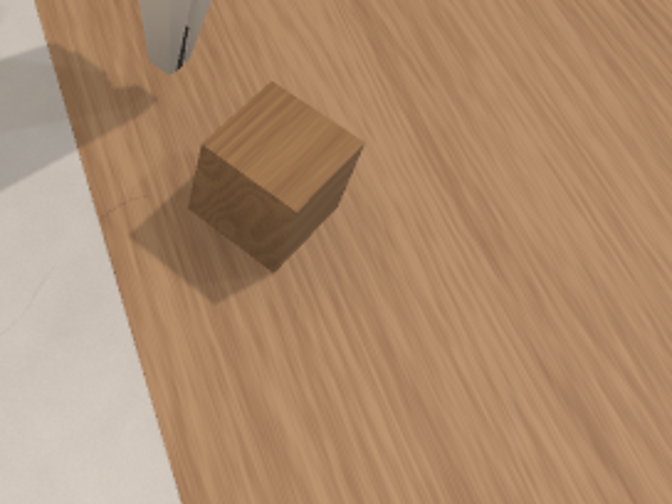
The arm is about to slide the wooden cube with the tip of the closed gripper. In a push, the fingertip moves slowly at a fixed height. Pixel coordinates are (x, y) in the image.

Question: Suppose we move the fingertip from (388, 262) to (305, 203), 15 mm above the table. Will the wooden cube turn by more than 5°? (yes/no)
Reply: no
